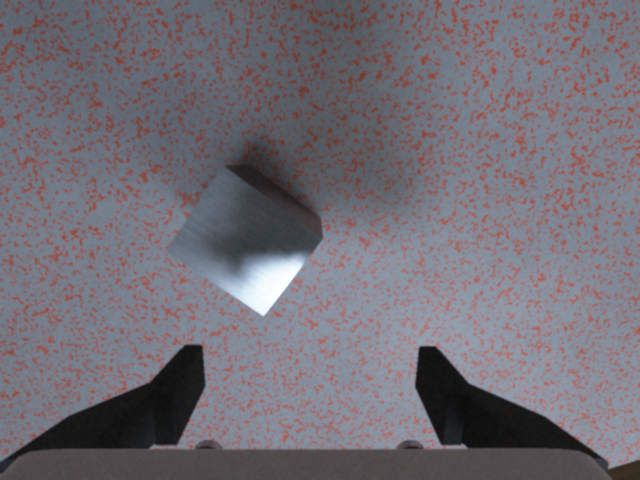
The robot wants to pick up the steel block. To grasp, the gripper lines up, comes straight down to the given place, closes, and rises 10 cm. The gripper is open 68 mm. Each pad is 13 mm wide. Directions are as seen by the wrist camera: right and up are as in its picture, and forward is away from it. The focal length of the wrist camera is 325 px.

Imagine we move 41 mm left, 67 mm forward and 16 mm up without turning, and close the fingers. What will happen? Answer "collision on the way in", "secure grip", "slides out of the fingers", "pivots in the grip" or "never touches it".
slides out of the fingers

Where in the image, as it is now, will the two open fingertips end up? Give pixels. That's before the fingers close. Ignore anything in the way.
(172, 286) and (301, 288)

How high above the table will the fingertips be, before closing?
35 mm

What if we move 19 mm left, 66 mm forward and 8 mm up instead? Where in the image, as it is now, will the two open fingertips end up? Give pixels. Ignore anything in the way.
(213, 301) and (343, 302)

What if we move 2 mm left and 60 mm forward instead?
(243, 319) and (378, 320)

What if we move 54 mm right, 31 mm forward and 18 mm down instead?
(362, 380) and (523, 380)

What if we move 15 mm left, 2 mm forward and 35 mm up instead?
(159, 256) and (368, 259)

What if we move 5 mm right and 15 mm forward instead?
(234, 349) and (418, 350)

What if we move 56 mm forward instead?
(245, 321) and (382, 322)
